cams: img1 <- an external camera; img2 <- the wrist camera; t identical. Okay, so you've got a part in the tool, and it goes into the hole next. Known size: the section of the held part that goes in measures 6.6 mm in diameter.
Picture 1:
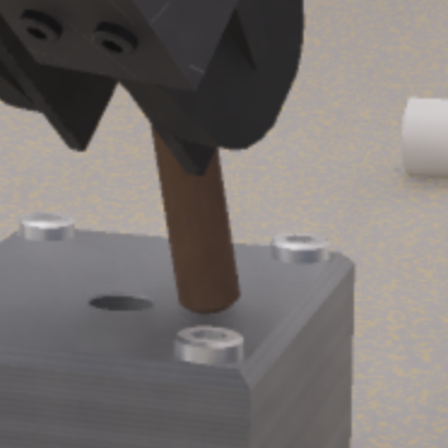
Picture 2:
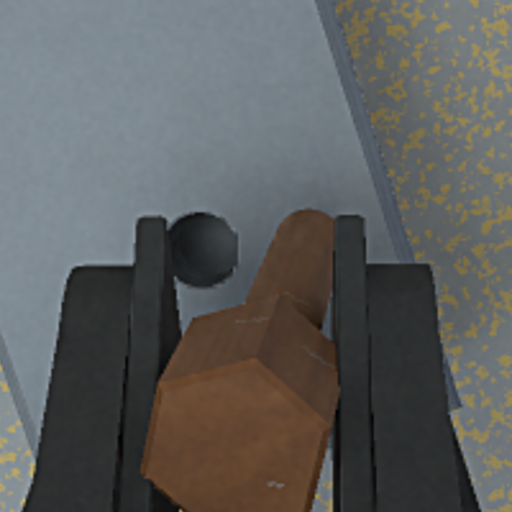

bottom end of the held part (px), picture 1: [210, 304]
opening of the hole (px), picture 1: [121, 301]
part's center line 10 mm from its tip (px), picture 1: [197, 216]
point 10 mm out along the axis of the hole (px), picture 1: [122, 211]
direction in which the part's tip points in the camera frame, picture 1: [0.19, 0.95, 0.24]
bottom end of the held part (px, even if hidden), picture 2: [310, 240]
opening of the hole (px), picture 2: [200, 250]
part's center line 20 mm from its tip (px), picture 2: [285, 309]
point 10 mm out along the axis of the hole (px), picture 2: [187, 260]
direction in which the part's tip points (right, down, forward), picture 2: [0.10, -0.32, 0.94]
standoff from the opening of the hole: 1 mm
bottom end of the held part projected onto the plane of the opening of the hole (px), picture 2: [310, 239]
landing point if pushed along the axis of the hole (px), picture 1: [210, 316]
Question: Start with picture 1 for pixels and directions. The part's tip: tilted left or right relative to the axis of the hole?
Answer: right
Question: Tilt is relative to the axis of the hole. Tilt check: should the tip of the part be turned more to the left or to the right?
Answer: left
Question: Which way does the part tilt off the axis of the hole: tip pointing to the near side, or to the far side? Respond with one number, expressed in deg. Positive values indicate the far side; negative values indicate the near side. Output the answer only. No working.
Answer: 7.9
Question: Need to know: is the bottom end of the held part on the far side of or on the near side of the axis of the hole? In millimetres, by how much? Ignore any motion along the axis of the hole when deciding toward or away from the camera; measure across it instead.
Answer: 5 mm to the near side
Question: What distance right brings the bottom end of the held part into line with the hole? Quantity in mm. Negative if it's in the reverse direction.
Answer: -9
